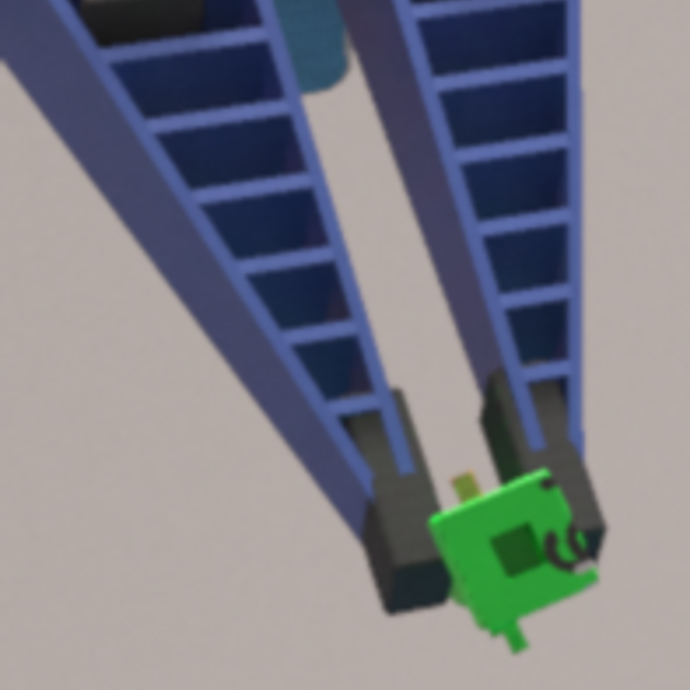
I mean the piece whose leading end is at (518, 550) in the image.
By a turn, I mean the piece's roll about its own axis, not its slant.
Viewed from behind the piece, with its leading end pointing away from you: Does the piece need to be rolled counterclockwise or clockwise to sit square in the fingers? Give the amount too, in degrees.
counterclockwise, 12 deg
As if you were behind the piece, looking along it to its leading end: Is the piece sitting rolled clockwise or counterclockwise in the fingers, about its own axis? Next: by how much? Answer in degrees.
clockwise, 12 deg
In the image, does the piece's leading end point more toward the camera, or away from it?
toward
